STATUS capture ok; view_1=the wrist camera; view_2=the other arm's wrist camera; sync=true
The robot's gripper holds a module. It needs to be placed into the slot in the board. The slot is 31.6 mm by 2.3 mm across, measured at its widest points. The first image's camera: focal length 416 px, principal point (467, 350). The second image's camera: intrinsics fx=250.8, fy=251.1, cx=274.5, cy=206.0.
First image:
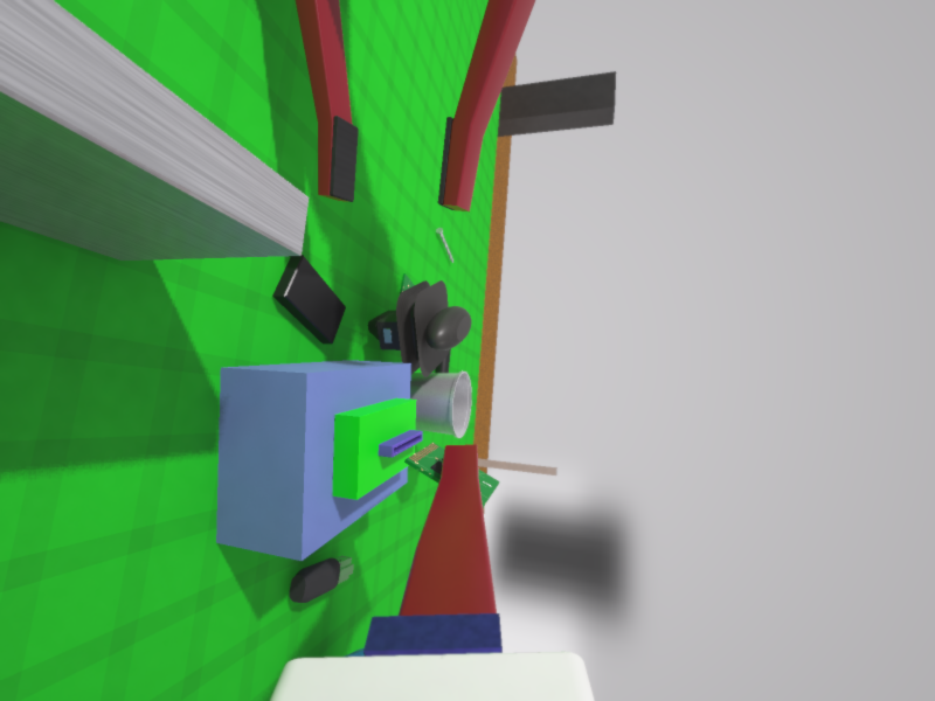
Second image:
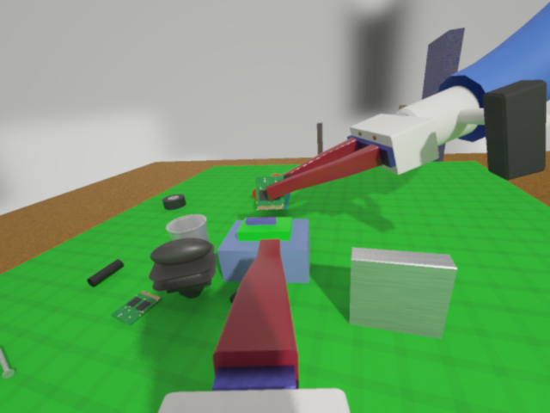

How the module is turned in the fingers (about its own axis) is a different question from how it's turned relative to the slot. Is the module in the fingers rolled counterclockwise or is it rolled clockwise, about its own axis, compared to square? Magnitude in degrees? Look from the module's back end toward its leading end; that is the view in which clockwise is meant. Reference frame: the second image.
clockwise, 16 deg
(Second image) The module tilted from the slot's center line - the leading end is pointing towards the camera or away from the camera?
towards
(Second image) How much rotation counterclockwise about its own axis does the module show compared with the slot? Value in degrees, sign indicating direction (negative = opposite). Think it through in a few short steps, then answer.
Across its leading end, its midline runs from (256, 209) to (284, 209)
Matched to the slot, that would run from (256, 209) to (284, 209)
So it's rolled about 0°
Answer: 0
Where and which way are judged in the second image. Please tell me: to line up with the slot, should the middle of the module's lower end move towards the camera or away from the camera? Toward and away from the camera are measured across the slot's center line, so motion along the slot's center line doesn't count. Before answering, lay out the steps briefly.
The second image: leading end at (270, 209), slot at (260, 218)
The first image: leading end at (419, 451), slot at (409, 443)
Let g be the gap along the axis, d the offset away from the second image's camera, and s the offset to the right in the second image
s ≈ 12.2 mm
In the second image it looks 8.2 mm out along the axis: 0.9 g + 0.43 d - 0.01 s = 8.2
In the first image it looks 2.9 mm across the axis (down is positive): 0.88 d + 0.47 s = 2.9
Solving: g = 10.8 mm, d = -3.2 mm
Answer: away
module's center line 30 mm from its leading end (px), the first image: (478, 486)
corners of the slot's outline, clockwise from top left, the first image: (394, 448), (421, 434), (421, 438), (394, 453)
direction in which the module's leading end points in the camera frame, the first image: [-0.86, -0.44, 0.25]
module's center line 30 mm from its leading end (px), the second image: (269, 182)
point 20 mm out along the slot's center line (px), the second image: (258, 202)
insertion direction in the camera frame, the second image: [0.10, 0.92, 0.39]
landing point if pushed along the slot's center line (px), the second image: (271, 218)
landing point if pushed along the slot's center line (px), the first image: (397, 448)
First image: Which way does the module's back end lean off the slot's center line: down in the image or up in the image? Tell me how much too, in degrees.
down, 23 deg
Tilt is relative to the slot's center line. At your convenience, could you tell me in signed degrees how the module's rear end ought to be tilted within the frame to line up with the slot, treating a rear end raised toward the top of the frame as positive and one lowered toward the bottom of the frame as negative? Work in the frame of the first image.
+23°
